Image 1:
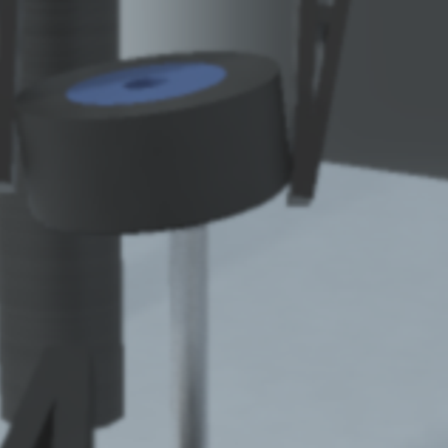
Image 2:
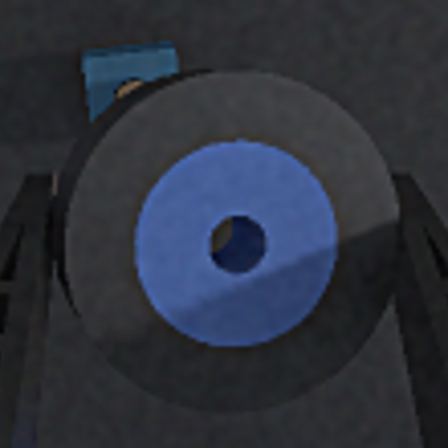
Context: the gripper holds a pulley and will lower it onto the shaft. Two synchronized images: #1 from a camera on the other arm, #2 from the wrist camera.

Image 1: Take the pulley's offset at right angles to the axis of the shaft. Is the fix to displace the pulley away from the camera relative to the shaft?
Yes
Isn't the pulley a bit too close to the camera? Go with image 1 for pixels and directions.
Yes
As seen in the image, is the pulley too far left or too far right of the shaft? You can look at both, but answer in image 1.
Too far left
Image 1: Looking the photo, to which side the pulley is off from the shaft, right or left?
Left
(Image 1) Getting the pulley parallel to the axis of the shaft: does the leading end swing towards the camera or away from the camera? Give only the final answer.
Towards
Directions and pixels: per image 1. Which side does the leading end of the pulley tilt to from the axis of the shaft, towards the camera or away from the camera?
Away
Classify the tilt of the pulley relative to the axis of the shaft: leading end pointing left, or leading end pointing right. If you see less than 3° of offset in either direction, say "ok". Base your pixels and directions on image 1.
Right
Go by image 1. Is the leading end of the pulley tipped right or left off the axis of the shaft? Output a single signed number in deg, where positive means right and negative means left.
7
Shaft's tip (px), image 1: (188, 226)
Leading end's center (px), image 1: (162, 194)
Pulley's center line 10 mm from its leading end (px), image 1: (153, 133)
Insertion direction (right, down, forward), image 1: [-0.01, 0.94, 0.35]
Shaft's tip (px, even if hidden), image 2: (172, 243)
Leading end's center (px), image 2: (206, 226)
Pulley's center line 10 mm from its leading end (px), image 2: (223, 236)
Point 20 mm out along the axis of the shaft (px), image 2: (181, 279)
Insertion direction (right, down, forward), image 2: [-0.05, -0.19, 0.98]
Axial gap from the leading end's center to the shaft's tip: 6.0 mm
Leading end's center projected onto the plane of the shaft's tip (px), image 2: (203, 217)
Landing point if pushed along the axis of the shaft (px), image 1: (162, 231)
